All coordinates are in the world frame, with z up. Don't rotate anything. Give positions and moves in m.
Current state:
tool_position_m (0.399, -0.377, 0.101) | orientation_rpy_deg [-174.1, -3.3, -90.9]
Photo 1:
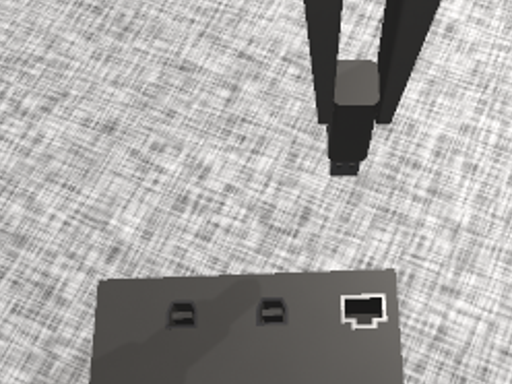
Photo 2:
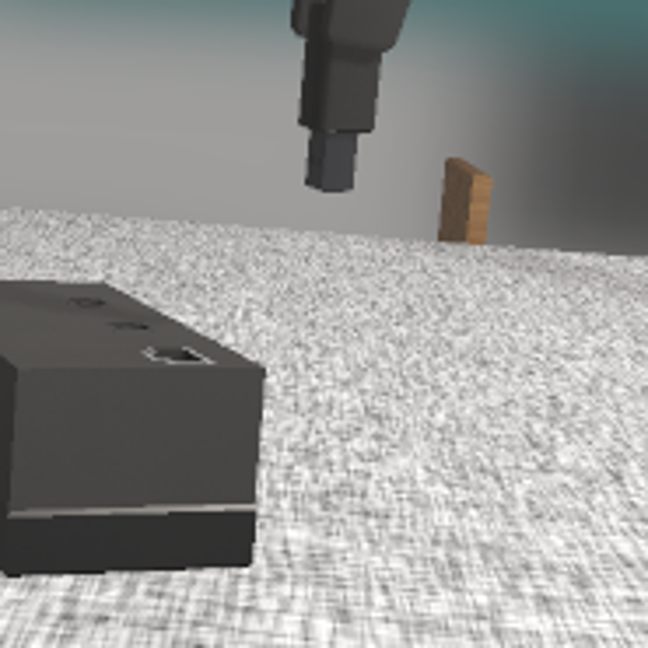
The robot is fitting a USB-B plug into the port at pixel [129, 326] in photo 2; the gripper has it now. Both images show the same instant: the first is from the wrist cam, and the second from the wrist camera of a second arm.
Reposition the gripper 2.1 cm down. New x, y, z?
(0.399, -0.377, 0.080)
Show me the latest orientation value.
[-174.1, -3.3, -90.9]
